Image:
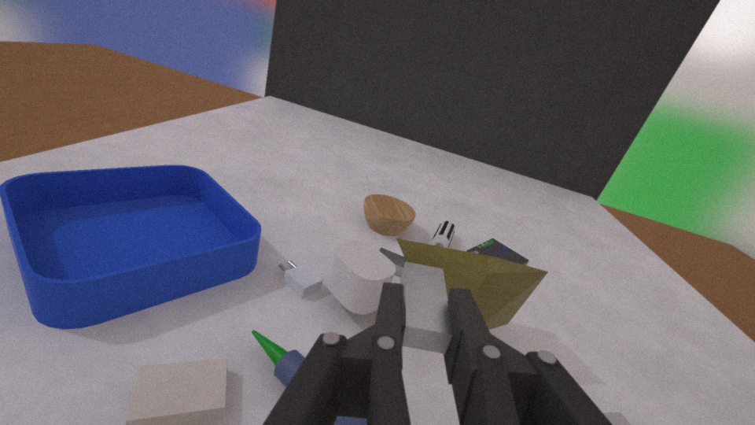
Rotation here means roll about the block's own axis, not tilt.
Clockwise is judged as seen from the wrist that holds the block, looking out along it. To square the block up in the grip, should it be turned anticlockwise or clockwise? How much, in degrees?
7° anticlockwise

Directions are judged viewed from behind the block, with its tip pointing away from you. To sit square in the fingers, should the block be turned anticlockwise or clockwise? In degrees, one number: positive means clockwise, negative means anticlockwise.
-7

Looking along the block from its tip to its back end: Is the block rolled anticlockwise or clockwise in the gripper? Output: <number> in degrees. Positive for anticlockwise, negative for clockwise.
7
